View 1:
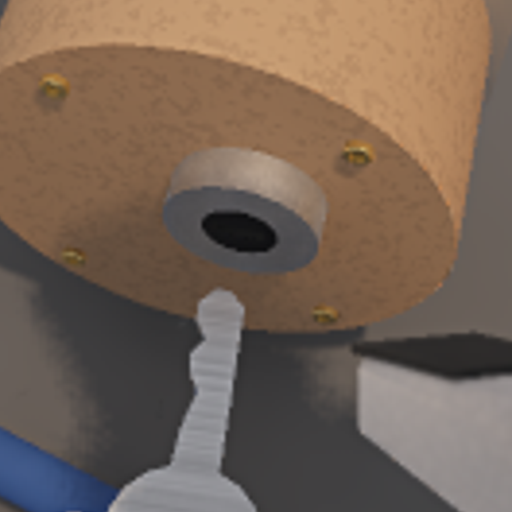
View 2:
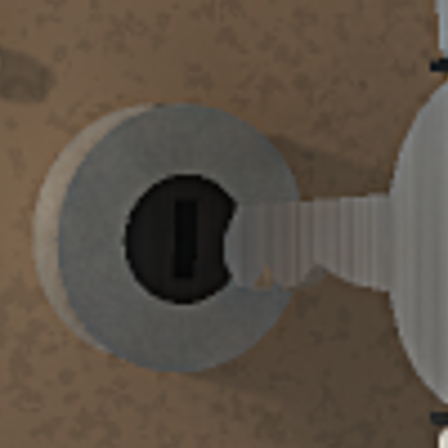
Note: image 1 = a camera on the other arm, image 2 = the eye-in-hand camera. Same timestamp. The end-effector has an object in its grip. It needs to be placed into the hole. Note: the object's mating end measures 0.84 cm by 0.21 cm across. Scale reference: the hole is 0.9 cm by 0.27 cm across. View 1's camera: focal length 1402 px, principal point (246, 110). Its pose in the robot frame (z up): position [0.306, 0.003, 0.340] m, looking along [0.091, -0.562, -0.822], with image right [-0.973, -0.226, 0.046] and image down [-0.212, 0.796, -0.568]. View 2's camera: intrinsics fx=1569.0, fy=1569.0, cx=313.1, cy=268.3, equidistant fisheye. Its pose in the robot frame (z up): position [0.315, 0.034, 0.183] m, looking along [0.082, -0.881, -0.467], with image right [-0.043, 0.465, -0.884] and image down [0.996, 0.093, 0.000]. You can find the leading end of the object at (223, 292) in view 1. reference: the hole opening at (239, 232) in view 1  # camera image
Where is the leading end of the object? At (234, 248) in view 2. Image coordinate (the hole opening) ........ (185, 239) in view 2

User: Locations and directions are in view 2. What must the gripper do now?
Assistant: Tilt the object's rear end 5° toward the bottom of the picture, pivoting on its leading end. Then push it straight in.
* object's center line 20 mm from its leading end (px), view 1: (206, 396)
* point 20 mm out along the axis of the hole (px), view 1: (213, 328)
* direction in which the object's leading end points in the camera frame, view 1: [0.14, -0.81, 0.57]
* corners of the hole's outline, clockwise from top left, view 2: (175, 198), (198, 198), (195, 280), (172, 280)
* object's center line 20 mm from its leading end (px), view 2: (327, 246)
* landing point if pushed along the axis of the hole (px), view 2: (185, 239)
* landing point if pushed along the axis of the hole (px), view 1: (239, 232)
